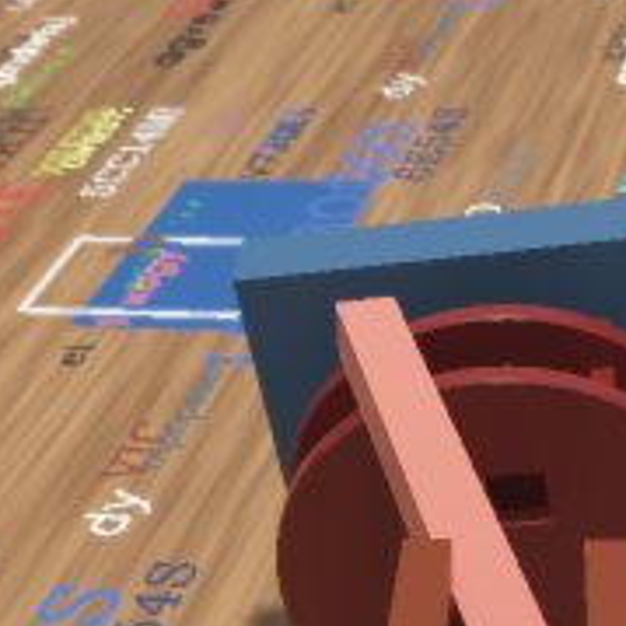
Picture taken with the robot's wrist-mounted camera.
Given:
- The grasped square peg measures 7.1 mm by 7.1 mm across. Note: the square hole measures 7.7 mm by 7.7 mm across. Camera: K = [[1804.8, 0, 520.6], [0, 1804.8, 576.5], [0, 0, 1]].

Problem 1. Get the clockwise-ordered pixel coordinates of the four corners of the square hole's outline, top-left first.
(484, 479), (542, 474), (549, 520), (491, 526)
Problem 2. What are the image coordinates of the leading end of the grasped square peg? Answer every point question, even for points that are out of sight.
(365, 326)
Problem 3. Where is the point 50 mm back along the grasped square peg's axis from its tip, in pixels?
(464, 556)
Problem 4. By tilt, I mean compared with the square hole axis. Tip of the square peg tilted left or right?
Left
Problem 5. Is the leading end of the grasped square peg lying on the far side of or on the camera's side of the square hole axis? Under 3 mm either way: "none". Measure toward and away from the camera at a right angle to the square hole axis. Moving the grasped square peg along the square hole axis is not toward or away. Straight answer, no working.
Camera's side
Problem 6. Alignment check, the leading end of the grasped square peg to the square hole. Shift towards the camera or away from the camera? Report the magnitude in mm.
Away, 26 mm
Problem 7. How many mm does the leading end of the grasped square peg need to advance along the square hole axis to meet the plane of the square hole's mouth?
1 mm
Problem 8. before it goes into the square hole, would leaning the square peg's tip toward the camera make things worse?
no
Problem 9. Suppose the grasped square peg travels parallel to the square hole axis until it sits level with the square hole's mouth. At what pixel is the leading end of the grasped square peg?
(366, 320)
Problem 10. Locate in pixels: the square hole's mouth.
(517, 500)
